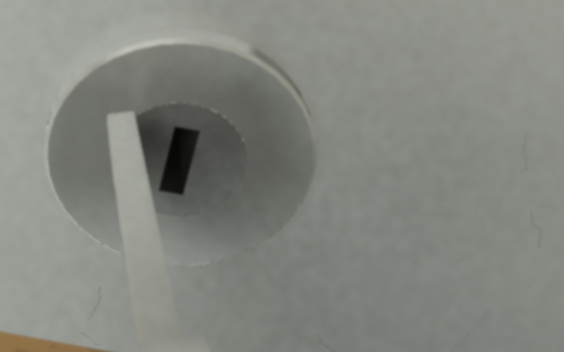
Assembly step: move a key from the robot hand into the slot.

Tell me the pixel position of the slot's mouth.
[178, 161]
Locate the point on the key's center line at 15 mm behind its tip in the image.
[139, 236]
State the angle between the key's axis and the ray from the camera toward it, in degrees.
33.4
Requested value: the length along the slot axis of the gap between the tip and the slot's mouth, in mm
3.2
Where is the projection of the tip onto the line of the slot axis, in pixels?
[180, 180]
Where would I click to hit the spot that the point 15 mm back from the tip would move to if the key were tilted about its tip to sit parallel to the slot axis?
[115, 238]
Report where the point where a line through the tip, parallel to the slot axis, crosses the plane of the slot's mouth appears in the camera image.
[121, 113]
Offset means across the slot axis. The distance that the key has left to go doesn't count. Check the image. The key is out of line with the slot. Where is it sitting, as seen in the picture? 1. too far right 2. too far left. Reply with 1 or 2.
2
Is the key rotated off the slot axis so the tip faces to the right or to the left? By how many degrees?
7.1 degrees left
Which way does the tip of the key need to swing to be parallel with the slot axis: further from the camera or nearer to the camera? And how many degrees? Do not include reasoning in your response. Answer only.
0.6 degrees nearer
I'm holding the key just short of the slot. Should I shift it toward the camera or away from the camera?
I should shift it away from the camera.
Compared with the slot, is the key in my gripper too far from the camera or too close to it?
It's too close to the camera.
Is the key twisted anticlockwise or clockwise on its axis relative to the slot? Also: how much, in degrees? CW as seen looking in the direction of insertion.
14.9 degrees anticlockwise
